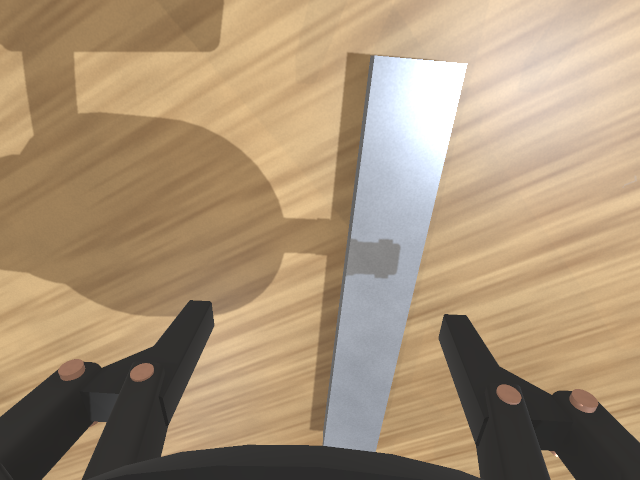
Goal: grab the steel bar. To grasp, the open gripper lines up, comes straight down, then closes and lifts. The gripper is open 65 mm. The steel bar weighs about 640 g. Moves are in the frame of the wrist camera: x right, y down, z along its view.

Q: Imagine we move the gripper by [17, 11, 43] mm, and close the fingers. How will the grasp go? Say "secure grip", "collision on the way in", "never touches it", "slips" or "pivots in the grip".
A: never touches it

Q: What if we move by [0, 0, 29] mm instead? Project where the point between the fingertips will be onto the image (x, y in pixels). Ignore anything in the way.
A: [324, 303]

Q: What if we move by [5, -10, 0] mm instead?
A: [342, 284]

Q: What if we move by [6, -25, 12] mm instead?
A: [345, 234]

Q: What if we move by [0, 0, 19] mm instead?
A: [325, 307]
